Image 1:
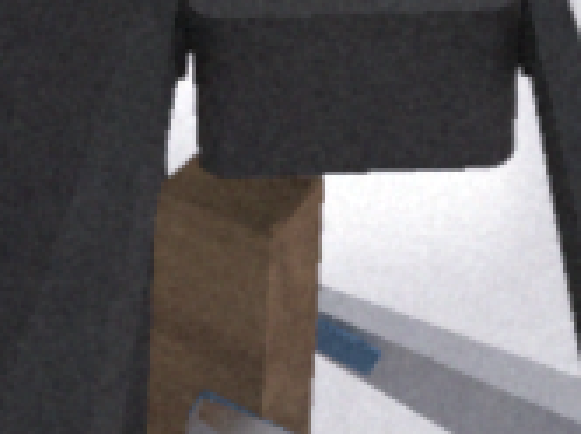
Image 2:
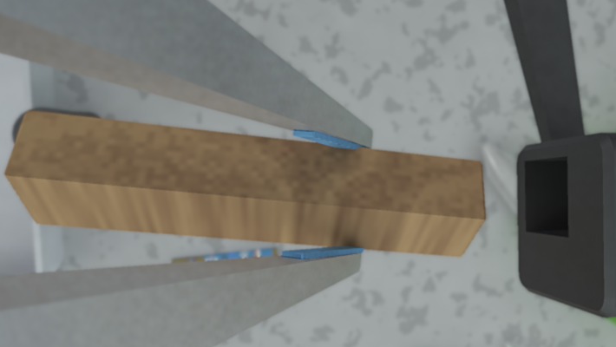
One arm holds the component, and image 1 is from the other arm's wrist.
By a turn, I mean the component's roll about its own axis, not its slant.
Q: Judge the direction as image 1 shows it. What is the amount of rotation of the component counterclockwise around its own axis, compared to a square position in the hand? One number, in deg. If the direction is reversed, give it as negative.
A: -30
